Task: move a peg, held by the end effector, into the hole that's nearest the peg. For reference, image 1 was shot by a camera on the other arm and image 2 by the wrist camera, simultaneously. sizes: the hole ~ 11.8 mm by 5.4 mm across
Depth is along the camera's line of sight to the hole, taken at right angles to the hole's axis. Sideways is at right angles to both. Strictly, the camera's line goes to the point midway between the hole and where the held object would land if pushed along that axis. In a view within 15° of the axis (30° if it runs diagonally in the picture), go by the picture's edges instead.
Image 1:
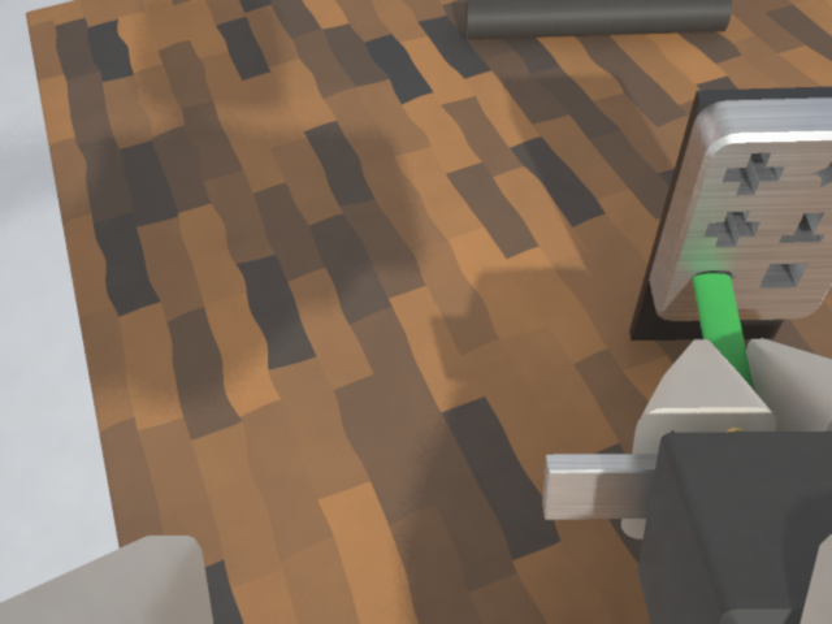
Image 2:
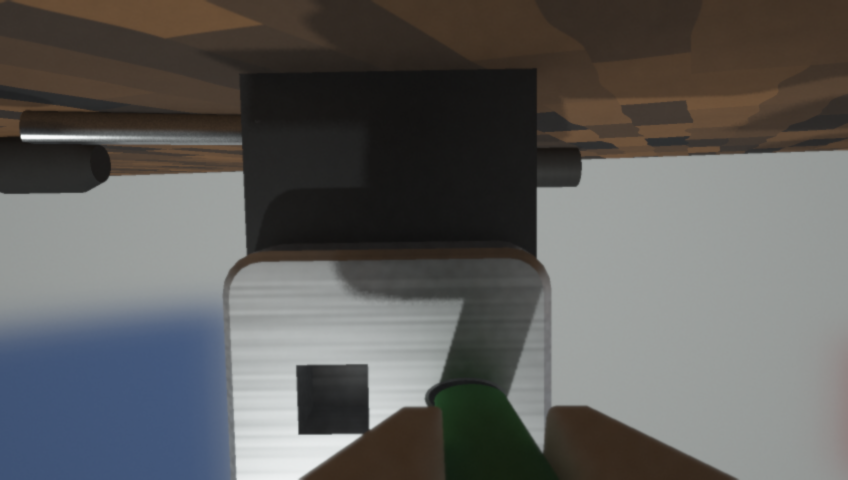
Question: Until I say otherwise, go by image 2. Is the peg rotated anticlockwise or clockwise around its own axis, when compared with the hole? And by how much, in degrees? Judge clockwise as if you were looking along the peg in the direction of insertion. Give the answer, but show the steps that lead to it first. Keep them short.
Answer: Across its tip, its midline runs from (435, 400) to (506, 399)
Matched to the hole, that would run from (435, 400) to (506, 399)
So it's rolled about 0°
So: 0 degrees
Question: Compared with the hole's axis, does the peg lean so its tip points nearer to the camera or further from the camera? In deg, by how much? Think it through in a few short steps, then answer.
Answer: If it were straight, the peg would be seen about 20° from end-on
It's seen about 14° from end-on
Its rear end leans 20 - 14 = 6° nearer to the camera, so its tip points further from the camera
So: further, 6 degrees
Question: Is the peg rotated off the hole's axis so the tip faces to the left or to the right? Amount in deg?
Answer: left, 2 degrees
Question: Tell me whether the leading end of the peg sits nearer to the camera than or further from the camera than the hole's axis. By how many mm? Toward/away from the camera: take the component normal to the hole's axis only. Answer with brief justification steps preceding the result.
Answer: Image 2: tip at (470, 400), hole at (465, 398)
Image 1: tip at (711, 278), hole at (713, 277)
Let g be the gap along the axis, d the offset away from image 2's camera, and s the offset to the right in image 2
s ≈ 0.7 mm
In image 2 it looks 0.4 mm out along the axis: 0.34 g + 0.94 d - 0.01 s = 0.4
In image 1 it looks 0.1 mm out along the axis: 0.79 g - 0.59 d - 0.14 s = 0.1
Solving: g = 0.5 mm, d = 0.3 mm
So: further, 0.3 mm
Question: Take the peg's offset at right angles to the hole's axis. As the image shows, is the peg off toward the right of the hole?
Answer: Yes
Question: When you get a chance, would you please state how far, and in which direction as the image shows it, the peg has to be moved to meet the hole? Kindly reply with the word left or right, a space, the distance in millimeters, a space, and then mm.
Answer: left 0.7 mm
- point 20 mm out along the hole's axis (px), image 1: (728, 329)
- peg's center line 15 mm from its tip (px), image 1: (719, 320)
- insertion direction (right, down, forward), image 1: [0.01, -0.79, 0.61]
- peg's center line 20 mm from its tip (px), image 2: (485, 438)
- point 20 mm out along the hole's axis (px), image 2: (475, 454)
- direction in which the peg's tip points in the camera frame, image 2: [-0.01, 0.04, 1.00]
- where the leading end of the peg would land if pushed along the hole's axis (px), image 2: (470, 399)
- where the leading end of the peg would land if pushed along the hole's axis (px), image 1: (711, 276)
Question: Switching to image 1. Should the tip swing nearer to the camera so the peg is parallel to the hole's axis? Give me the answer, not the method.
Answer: no
